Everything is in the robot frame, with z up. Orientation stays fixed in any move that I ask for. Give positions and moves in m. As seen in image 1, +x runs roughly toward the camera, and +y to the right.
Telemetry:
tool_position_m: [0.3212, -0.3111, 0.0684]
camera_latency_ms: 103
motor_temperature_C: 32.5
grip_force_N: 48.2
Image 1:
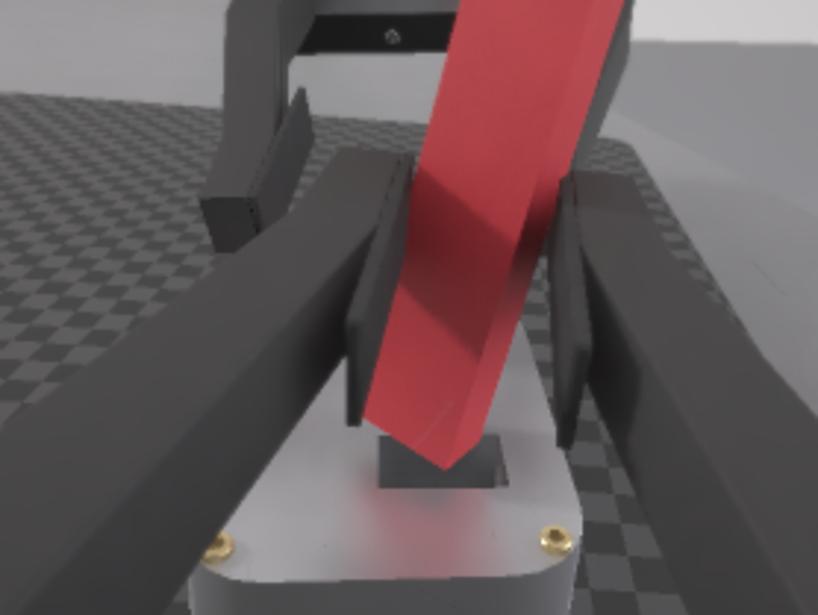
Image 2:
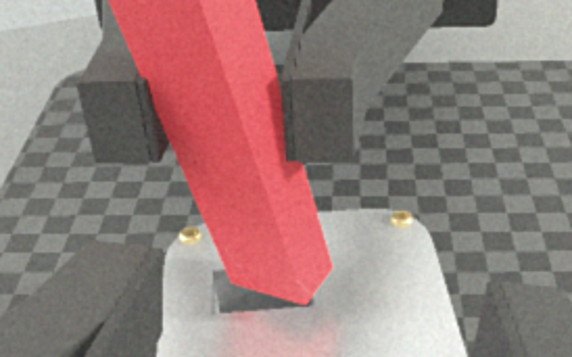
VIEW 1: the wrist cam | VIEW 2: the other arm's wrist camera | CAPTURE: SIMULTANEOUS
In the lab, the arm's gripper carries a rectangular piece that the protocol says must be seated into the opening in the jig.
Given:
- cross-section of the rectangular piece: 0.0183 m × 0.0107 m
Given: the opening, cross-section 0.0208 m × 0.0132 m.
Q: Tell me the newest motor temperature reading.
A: 32.5 C

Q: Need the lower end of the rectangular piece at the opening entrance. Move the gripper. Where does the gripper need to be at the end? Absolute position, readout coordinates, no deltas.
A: [0.3231, -0.3068, 0.0634]
